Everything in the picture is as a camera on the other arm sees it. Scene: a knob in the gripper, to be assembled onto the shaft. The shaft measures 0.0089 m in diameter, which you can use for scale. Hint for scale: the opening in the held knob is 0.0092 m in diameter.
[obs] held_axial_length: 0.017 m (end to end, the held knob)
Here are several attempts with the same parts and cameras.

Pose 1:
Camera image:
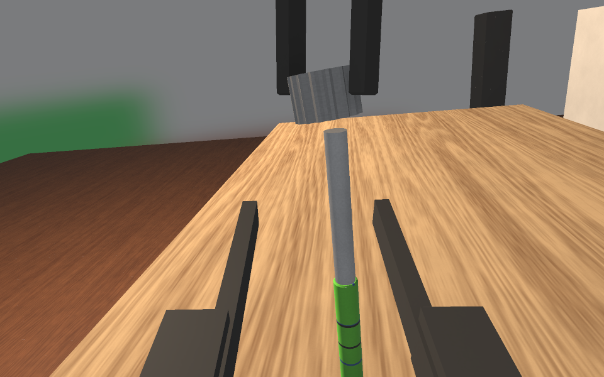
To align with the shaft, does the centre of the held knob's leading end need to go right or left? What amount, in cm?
0.20 cm right
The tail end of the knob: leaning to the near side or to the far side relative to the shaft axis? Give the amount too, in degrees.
5 degrees to the far side
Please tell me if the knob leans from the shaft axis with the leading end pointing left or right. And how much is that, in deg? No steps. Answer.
5 degrees right
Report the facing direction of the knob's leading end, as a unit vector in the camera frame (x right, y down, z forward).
[0.18, 0.95, 0.25]

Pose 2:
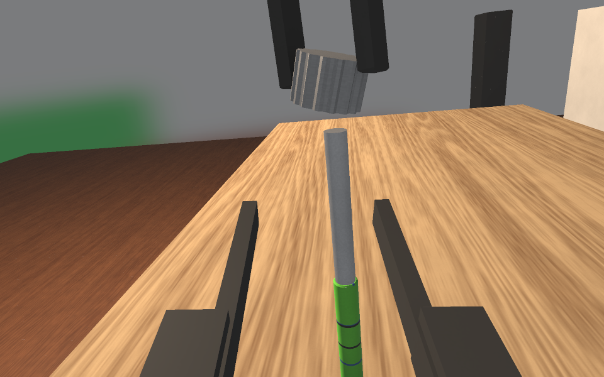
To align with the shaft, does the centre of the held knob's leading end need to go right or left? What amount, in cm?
0.29 cm right
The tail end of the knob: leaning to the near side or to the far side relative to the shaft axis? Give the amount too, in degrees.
4 degrees to the near side
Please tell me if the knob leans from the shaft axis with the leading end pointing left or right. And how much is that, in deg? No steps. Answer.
14 degrees left
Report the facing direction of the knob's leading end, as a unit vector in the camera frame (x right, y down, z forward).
[-0.14, 0.90, 0.42]

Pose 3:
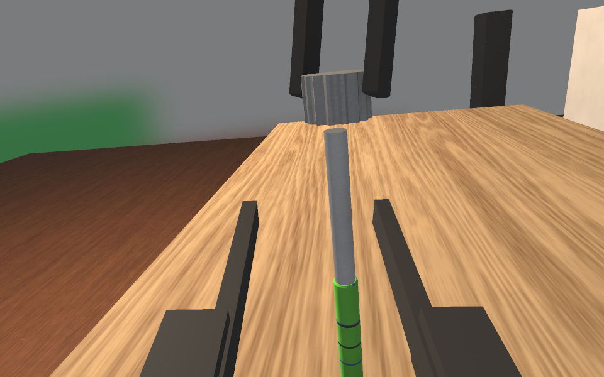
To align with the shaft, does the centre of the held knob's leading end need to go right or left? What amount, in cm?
0.14 cm left
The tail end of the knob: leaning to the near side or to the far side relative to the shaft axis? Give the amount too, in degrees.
1 degree to the far side
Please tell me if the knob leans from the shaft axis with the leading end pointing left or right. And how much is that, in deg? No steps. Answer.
0 degrees
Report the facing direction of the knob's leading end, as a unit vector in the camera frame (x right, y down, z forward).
[0.09, 0.94, 0.33]

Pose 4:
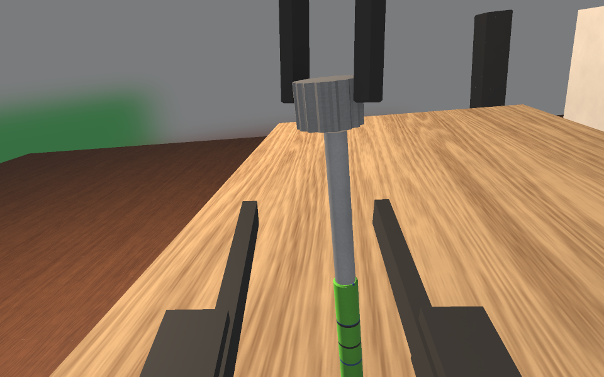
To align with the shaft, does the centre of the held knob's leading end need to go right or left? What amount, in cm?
0.17 cm right
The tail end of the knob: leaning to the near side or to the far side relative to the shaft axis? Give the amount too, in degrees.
0 degrees
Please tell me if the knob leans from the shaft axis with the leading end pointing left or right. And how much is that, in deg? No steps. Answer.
0 degrees
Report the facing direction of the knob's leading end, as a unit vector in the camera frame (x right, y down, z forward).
[0.10, 0.93, 0.34]

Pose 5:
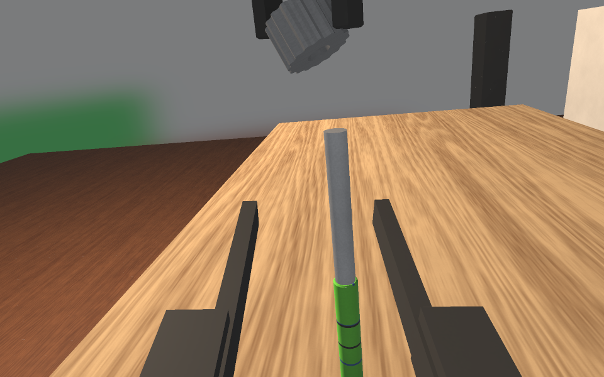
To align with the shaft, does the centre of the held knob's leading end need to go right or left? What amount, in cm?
0.40 cm right
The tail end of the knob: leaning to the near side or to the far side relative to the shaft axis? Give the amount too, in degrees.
19 degrees to the far side
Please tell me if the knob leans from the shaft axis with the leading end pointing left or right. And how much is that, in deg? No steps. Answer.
25 degrees right
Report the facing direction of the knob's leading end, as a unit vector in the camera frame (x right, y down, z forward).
[0.49, 0.87, -0.01]

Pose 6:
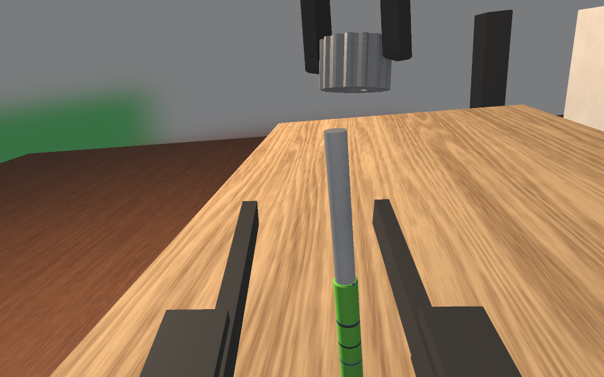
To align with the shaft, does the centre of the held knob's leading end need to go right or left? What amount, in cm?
0.78 cm left
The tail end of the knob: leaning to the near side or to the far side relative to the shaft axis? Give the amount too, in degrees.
11 degrees to the far side
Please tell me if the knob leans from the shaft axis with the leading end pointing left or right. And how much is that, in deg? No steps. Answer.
5 degrees left
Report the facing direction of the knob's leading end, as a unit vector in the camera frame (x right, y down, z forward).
[-0.01, 0.99, 0.16]

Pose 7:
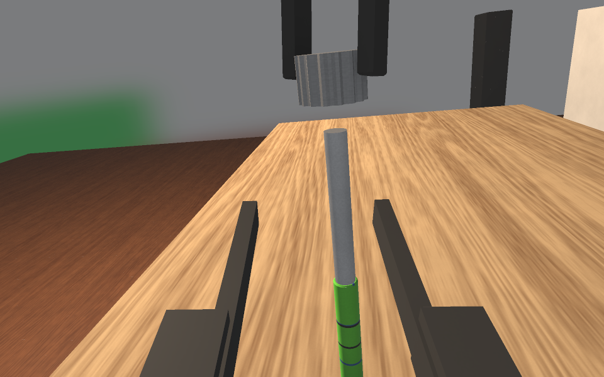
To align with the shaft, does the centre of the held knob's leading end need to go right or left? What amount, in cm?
0.00 cm
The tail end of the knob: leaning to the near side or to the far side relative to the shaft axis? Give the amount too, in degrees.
0 degrees
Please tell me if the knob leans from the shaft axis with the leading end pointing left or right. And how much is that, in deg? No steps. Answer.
0 degrees
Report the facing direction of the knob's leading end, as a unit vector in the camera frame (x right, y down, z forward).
[0.10, 0.93, 0.34]

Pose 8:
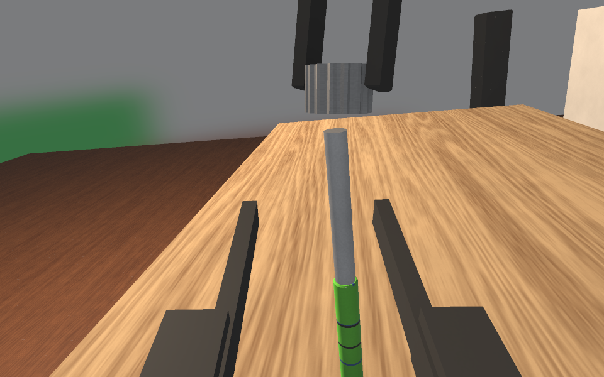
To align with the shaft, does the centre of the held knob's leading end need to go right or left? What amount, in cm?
0.16 cm left
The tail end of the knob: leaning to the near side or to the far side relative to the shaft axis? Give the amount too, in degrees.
6 degrees to the far side
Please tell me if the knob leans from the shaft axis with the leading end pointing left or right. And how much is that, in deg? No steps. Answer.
5 degrees left
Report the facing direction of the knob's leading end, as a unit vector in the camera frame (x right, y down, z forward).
[0.00, 0.97, 0.25]
